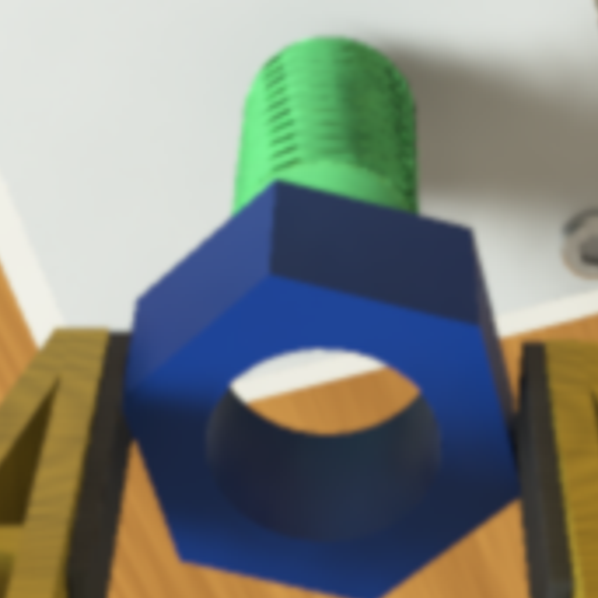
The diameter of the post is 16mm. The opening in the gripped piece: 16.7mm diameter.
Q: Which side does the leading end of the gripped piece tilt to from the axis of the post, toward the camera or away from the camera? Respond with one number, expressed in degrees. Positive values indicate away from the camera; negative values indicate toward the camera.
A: -2
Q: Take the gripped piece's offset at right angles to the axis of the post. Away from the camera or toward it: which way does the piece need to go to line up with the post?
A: away
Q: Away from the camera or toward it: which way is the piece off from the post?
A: toward
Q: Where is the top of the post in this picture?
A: (324, 247)
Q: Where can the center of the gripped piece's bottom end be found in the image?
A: (326, 343)
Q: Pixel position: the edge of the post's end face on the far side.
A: (322, 323)
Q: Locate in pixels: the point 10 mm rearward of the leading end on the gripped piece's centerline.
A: (324, 419)
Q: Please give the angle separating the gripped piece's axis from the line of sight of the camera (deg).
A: 33 deg
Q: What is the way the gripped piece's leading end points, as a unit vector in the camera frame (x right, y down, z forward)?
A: [0.03, -0.58, 0.81]
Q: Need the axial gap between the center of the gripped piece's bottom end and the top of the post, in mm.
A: 16.9 mm
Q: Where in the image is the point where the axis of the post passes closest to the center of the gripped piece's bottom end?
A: (321, 355)
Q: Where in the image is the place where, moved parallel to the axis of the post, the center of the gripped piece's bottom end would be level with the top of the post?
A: (329, 236)
